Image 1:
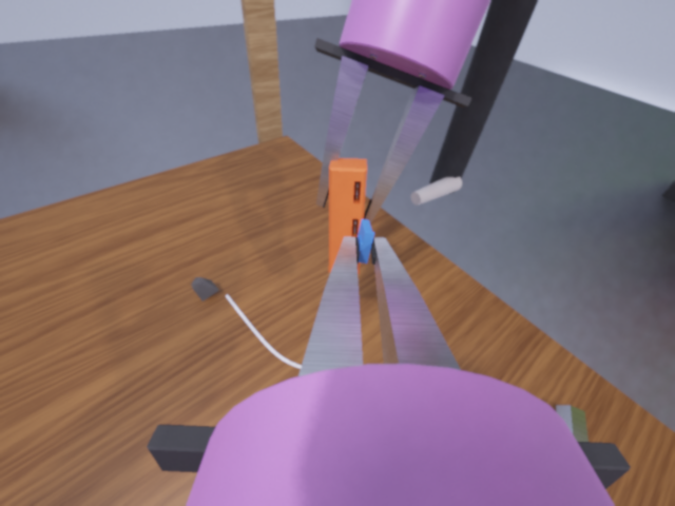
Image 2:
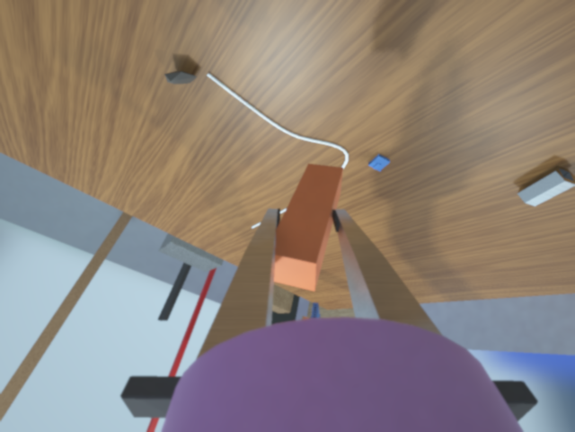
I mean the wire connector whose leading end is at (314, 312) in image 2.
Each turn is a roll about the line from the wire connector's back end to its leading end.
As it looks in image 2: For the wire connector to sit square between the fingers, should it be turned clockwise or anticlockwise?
Clockwise
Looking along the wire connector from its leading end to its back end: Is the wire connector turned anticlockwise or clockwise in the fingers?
Anticlockwise
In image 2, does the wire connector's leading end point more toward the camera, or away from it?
Toward
